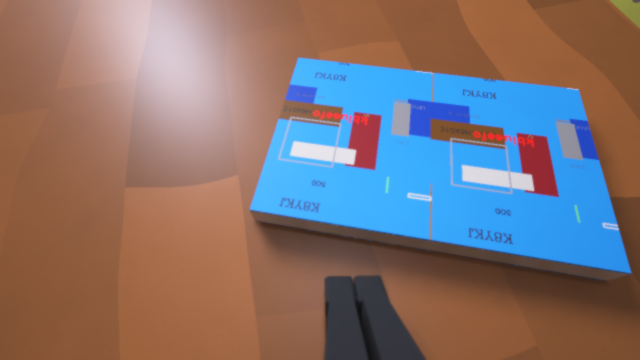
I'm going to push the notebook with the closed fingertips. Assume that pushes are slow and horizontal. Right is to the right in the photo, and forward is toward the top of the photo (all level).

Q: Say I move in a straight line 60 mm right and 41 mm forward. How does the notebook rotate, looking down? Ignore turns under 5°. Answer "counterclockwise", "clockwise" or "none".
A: counterclockwise

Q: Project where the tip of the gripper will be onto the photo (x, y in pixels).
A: (492, 192)

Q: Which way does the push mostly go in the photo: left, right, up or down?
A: right

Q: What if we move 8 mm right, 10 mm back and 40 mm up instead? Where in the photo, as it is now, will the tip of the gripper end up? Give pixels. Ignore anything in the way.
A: (401, 307)

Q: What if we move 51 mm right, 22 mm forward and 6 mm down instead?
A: (475, 240)

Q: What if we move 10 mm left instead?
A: (325, 294)

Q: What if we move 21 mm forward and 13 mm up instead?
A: (352, 225)
